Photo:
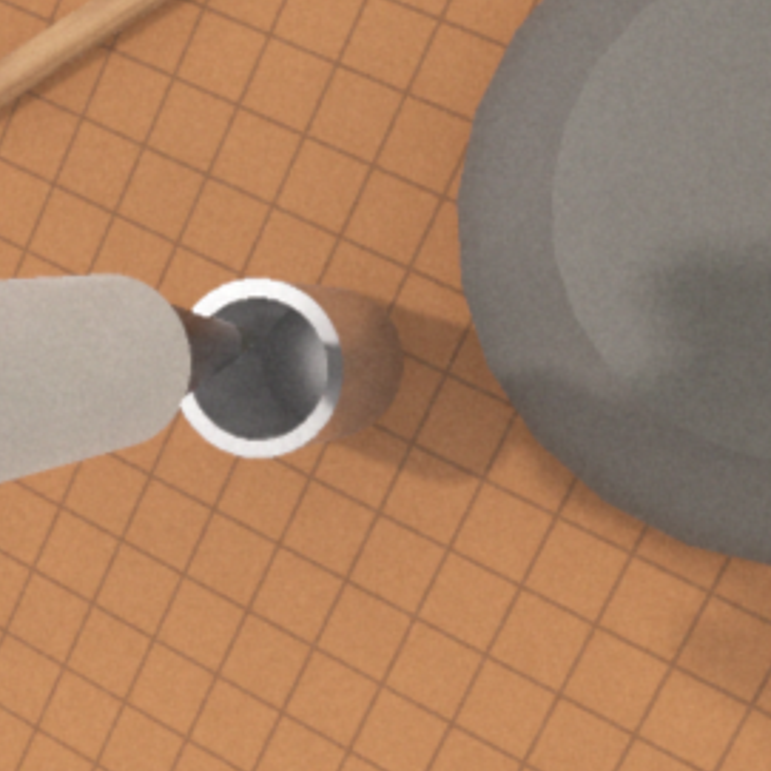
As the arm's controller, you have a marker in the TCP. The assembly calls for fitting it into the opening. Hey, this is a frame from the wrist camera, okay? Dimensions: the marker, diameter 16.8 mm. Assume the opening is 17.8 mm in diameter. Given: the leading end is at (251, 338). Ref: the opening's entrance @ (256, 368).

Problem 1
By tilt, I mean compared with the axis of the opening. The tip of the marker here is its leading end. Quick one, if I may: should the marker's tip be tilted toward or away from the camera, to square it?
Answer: Away

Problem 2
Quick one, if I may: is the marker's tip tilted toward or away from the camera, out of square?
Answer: Toward

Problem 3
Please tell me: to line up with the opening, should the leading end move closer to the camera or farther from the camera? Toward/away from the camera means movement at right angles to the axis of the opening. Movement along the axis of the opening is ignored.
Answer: Farther

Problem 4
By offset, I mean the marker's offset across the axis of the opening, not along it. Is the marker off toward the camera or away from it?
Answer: toward

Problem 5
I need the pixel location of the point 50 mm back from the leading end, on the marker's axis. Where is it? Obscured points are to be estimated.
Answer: (55, 370)

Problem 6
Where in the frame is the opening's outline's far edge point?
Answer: (187, 372)

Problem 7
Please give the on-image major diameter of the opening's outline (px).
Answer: 145 px

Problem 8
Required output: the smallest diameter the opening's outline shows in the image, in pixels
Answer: 139 px

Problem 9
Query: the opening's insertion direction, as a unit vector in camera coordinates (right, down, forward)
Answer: [0.36, -0.03, 0.93]

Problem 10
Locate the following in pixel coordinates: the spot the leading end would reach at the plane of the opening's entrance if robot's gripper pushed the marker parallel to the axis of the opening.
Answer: (266, 337)

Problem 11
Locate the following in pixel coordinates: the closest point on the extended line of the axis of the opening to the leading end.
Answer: (241, 369)
